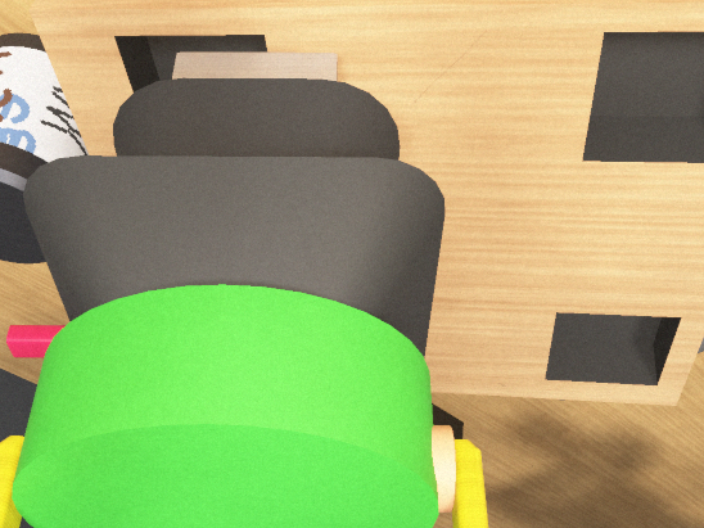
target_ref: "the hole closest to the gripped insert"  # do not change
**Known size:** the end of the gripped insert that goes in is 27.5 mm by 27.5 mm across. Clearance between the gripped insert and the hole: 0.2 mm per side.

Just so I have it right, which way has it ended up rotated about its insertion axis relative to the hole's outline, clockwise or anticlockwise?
Clockwise
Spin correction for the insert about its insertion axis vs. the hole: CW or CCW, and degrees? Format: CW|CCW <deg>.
CCW 6
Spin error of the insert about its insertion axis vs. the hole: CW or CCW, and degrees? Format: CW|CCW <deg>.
CW 6
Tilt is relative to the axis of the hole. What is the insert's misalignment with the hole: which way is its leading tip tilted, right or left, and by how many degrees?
Left, 7 degrees
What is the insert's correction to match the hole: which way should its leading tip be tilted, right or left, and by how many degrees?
Right, 7 degrees
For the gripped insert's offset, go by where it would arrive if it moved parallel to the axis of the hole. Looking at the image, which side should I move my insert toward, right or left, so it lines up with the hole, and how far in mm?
Left, 11 mm
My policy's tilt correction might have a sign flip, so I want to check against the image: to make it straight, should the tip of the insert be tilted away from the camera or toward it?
The tip should be tilted toward the camera.
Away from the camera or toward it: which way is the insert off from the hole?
toward
